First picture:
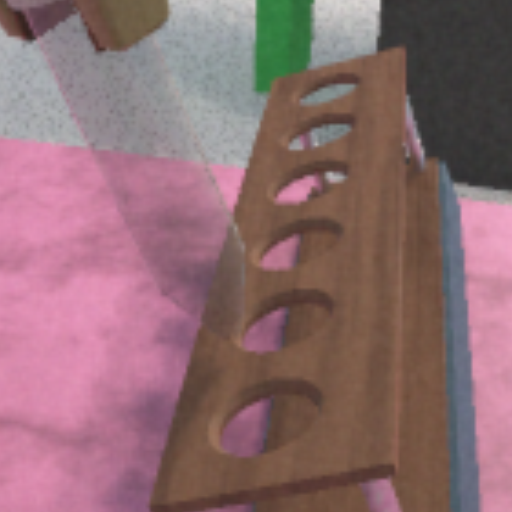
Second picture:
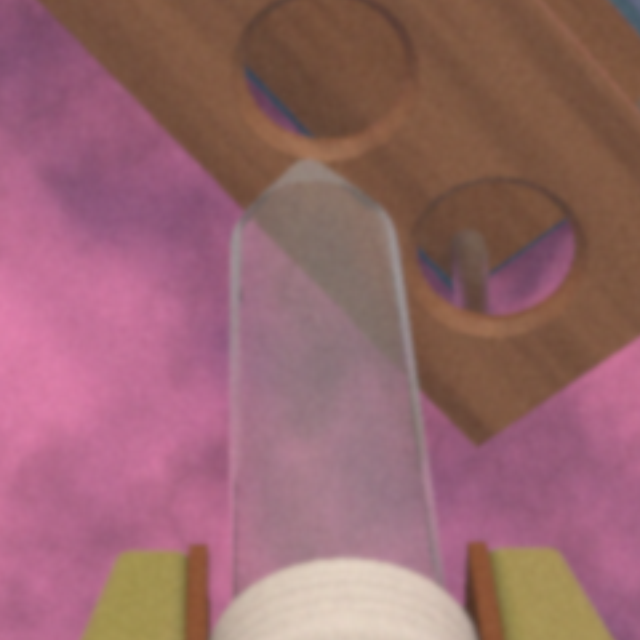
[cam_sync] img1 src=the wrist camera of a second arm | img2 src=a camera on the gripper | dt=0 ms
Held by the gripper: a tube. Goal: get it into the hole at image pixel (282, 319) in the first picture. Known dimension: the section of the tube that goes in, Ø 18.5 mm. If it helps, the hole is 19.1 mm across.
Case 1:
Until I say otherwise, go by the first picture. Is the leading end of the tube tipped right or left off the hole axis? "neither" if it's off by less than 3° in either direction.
neither
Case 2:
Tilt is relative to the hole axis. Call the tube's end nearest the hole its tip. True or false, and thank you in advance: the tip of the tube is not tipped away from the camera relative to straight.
False
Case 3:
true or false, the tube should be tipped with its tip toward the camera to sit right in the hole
true
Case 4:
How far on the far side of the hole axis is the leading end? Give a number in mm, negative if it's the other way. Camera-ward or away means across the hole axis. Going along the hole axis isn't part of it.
-4.1
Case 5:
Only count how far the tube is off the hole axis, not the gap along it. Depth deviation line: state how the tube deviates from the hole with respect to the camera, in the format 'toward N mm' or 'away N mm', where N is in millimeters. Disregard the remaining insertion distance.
toward 4.1 mm
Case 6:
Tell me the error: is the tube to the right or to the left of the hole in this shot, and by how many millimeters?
To the left, 10.5 millimeters
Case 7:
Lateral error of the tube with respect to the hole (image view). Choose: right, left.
Left
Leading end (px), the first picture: (230, 332)
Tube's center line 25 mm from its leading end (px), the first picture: (184, 231)
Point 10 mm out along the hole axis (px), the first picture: (266, 278)
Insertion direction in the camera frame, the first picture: [0.27, 0.82, 0.50]
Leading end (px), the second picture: (308, 176)
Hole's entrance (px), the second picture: (324, 75)
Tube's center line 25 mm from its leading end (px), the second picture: (316, 295)
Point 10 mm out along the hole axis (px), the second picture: (323, 110)
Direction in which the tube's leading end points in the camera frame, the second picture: [0.02, -0.49, 0.87]
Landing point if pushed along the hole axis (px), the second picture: (309, 161)
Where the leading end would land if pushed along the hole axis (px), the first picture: (237, 348)
